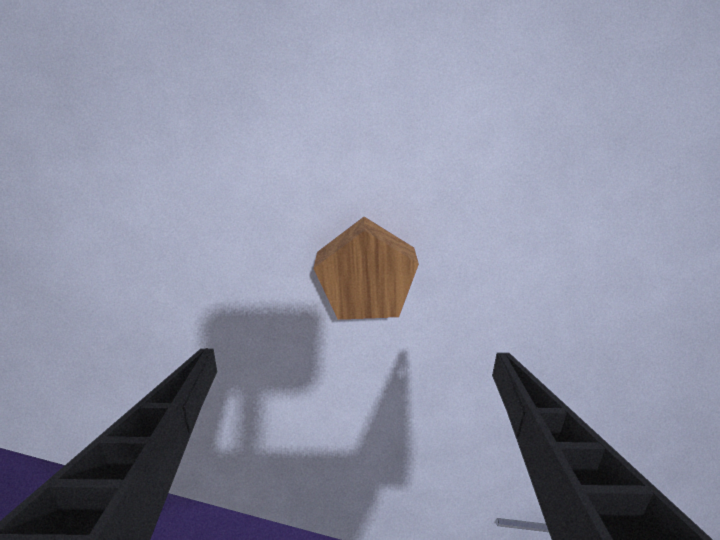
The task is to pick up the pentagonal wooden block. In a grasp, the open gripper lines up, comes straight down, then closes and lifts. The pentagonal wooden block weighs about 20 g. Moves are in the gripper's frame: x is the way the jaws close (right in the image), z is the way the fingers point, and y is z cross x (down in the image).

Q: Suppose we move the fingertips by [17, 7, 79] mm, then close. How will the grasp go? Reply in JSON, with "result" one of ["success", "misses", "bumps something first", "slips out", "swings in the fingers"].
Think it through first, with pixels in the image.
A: Open fingertips: [299, 271] and [481, 273]
Their height above the table: 14 mm
Way in: clear.
The fingers overlap it by 6 mm from their tips.
Width at the pads: 49 mm
Once gripped, the pads press on it about 10° from head-on.
Weight: about 20 g
Center of mass: [366, 272], 2 mm horizontally from the middle of where it's gripped
The pads can hold that.
Answer: {"result": "success"}

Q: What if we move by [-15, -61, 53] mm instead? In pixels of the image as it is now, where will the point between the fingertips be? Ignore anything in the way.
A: [318, 141]

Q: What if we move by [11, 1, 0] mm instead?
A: [390, 365]

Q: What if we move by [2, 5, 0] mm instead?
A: [361, 374]

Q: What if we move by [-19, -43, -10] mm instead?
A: [283, 254]

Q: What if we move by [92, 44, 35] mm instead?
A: [560, 391]

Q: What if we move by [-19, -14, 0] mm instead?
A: [294, 325]

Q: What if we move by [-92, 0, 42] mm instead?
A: [132, 293]

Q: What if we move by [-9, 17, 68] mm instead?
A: [337, 299]
